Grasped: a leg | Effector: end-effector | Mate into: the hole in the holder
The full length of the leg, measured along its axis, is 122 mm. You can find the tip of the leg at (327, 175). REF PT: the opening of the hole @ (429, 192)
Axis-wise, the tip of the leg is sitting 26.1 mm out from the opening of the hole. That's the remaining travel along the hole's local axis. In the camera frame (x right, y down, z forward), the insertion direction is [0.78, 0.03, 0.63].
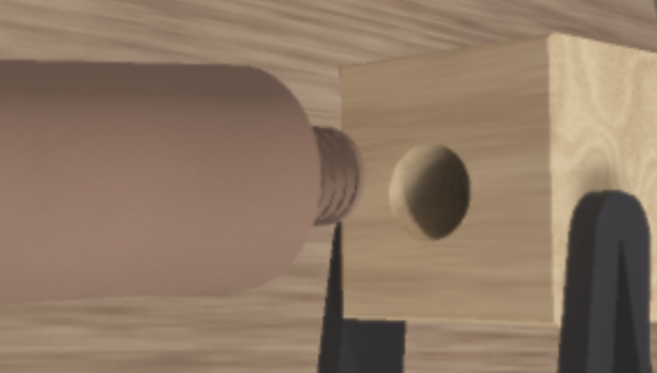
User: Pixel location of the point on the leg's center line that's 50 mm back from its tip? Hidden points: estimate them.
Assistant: (85, 180)
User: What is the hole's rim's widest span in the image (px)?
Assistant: 98 px
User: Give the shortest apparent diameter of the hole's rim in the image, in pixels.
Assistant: 81 px
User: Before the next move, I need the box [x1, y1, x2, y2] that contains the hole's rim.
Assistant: [389, 143, 470, 241]
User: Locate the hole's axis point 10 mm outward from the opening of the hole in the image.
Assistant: (391, 190)
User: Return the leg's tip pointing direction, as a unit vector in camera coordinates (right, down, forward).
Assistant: [0.76, -0.03, 0.65]
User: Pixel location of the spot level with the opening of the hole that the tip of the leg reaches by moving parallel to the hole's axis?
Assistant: (429, 182)
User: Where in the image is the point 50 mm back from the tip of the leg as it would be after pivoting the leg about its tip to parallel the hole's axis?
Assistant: (76, 159)
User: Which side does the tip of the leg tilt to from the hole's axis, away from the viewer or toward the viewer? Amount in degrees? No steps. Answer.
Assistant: Away, 2°
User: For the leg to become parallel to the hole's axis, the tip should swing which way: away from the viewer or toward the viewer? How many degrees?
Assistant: Toward, 2°
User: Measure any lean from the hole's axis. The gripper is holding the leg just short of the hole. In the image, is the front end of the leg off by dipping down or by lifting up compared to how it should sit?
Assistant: up
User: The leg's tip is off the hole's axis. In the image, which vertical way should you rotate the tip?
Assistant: Down
